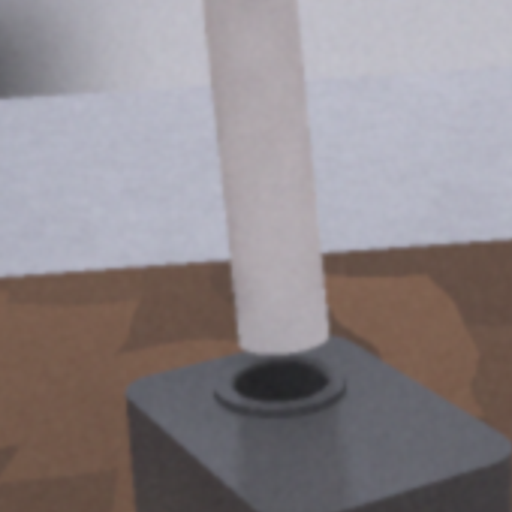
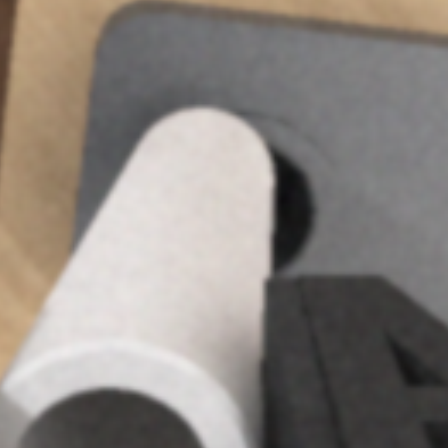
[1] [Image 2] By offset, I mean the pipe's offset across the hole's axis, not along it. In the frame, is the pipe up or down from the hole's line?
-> It's up from the line in the frame.
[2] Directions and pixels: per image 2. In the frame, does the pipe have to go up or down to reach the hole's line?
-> It has to go down in the frame.
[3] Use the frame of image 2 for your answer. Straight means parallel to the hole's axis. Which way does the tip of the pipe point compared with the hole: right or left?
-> Right
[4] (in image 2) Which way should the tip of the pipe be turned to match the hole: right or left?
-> Left
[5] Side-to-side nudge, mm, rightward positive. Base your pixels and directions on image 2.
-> 4.5 mm
